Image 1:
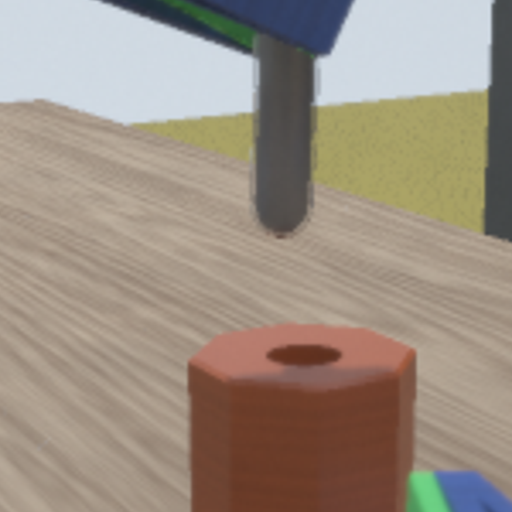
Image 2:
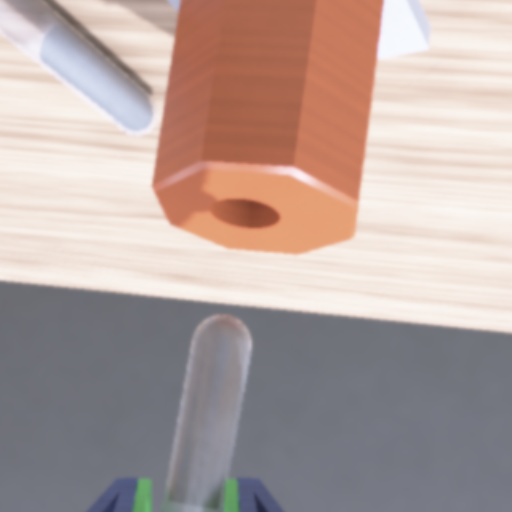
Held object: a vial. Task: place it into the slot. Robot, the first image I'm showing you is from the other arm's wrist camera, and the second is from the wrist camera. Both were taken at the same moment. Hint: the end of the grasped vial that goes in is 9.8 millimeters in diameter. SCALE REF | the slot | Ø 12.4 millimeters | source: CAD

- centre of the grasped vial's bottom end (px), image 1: [280, 237]
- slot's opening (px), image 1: [304, 355]
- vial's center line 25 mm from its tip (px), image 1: [286, 74]
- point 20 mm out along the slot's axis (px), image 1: [304, 232]
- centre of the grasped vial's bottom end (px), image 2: [226, 316]
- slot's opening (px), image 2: [245, 214]
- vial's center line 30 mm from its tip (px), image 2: [194, 495]
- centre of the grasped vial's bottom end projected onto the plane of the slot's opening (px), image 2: [243, 203]
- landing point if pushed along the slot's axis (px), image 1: [280, 358]

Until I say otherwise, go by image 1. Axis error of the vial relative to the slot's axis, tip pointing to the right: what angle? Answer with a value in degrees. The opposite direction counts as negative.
-2

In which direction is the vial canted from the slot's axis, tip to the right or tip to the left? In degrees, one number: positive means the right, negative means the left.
-2

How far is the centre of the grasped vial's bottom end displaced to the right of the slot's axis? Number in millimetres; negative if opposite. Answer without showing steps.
-4

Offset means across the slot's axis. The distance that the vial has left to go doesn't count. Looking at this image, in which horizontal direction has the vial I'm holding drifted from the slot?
To the left.

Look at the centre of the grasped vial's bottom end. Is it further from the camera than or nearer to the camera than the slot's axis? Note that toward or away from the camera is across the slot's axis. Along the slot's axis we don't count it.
nearer

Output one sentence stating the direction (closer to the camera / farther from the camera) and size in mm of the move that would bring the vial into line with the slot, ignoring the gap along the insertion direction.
Move it 2 mm farther from the camera.

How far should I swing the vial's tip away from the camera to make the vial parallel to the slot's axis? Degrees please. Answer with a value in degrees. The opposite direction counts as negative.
-1

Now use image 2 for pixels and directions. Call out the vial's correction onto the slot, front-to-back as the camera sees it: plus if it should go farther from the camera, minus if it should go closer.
+4 mm

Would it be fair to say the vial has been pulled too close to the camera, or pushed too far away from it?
pulled
